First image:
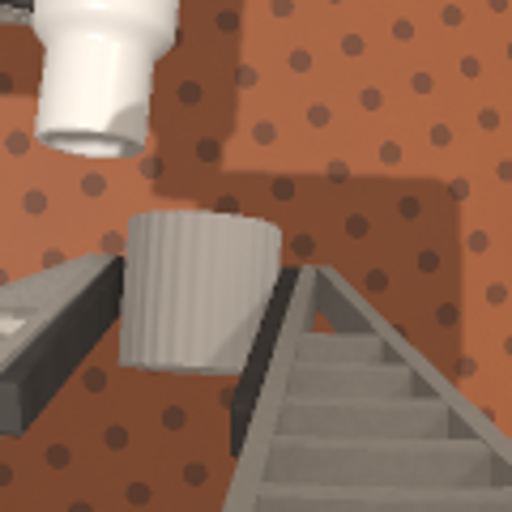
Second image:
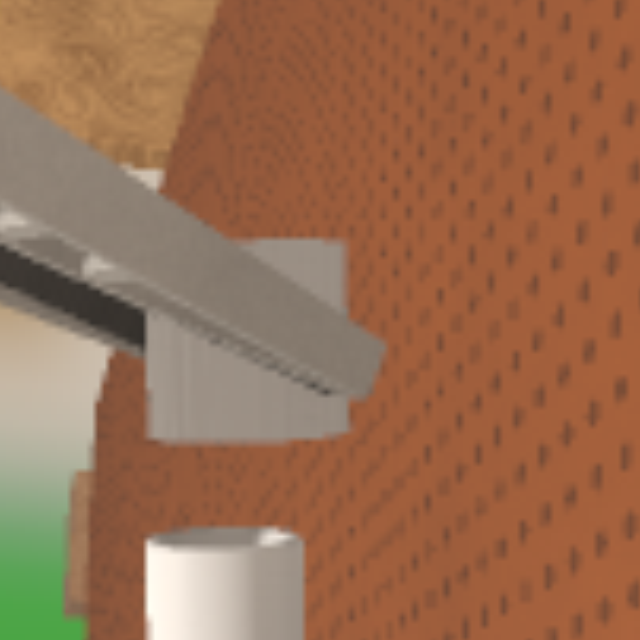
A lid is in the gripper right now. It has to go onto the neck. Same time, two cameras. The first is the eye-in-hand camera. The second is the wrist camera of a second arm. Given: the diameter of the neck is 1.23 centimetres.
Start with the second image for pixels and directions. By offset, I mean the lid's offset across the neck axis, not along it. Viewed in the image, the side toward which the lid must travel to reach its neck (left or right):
Left
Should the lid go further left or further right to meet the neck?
left
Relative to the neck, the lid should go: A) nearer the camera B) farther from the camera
A
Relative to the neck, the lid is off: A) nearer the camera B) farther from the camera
B
